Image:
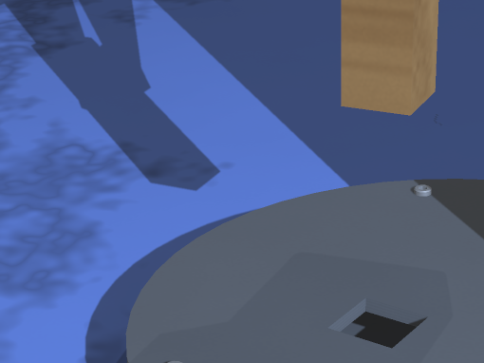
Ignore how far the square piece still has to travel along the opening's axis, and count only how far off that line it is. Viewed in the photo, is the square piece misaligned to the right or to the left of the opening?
Right

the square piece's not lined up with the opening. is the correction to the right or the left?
to the left

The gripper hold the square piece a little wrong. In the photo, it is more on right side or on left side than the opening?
Right side

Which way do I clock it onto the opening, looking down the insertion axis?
Clockwise

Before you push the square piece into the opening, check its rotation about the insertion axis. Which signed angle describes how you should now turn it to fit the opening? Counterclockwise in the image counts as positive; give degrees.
-9°

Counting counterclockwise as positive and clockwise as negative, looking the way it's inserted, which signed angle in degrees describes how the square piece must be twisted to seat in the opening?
-9°

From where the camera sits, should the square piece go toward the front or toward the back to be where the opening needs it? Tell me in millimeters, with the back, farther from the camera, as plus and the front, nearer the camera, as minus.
-1.5 mm

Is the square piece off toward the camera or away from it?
away

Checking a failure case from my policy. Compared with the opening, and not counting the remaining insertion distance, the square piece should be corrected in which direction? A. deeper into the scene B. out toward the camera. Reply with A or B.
B
